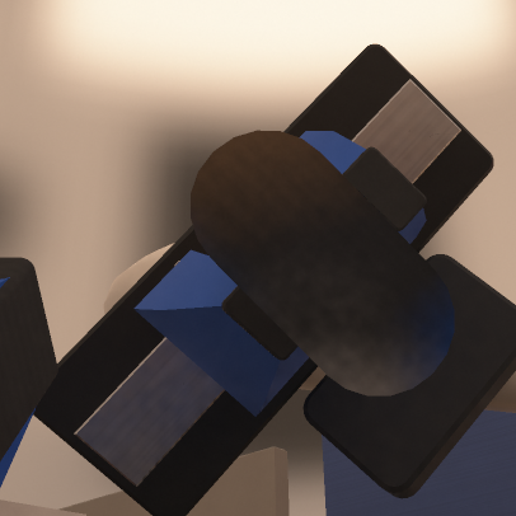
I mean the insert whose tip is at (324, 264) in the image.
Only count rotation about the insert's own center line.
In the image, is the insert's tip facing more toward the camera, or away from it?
toward
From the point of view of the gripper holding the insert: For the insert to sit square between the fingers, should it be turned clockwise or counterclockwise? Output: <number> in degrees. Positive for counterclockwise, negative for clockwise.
-3
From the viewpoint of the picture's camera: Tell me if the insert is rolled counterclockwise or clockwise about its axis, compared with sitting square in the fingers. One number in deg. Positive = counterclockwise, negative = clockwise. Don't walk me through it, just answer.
-3
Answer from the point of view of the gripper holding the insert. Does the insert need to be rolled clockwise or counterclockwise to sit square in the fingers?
clockwise
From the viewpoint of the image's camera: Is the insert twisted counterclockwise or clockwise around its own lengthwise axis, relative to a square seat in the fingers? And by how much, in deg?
clockwise, 3 deg
